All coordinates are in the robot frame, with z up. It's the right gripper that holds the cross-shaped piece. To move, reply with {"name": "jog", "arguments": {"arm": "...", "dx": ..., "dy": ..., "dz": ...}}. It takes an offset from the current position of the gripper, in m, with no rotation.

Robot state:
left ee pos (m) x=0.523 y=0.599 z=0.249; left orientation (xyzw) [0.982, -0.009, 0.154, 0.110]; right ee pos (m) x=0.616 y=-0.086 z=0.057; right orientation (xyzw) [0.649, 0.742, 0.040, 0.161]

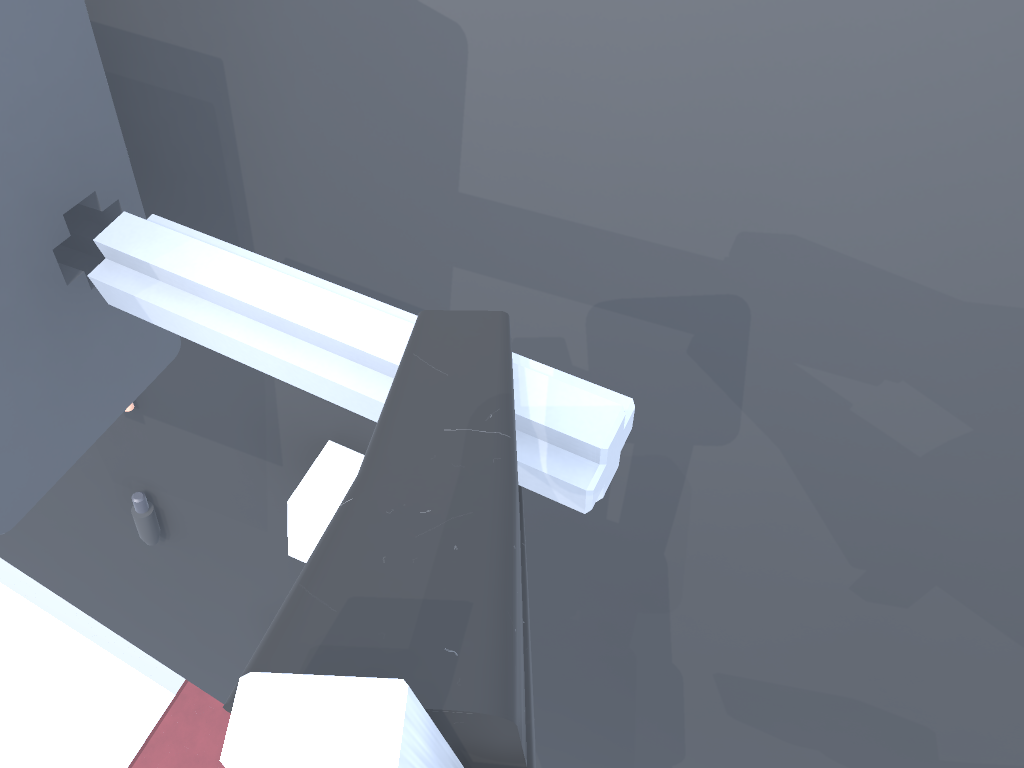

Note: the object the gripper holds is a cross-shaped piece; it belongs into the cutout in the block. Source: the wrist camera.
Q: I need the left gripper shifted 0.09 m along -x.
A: {"name": "jog", "arguments": {"arm": "left", "dx": -0.090, "dy": 0.000, "dz": 0.000}}
